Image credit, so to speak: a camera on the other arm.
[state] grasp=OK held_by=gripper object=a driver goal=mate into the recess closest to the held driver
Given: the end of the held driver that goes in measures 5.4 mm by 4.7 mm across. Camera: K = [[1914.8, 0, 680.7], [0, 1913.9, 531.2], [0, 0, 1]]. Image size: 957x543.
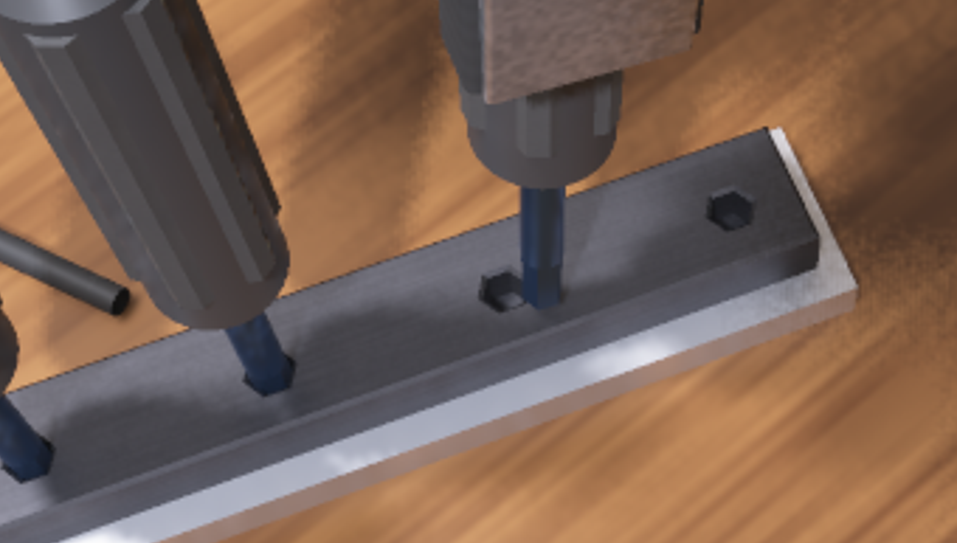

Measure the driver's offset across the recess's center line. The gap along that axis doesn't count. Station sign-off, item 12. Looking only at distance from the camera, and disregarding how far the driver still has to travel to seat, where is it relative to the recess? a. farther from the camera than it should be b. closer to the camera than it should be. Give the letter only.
b

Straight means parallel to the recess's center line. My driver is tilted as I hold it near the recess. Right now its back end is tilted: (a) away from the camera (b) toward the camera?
a

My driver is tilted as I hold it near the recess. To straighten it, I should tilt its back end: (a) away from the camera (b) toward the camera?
b

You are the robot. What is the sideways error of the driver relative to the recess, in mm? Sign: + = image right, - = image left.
+5 mm

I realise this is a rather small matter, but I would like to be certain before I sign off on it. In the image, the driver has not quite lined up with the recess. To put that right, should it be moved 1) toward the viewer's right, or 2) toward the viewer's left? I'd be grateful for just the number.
2

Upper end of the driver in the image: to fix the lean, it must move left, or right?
left
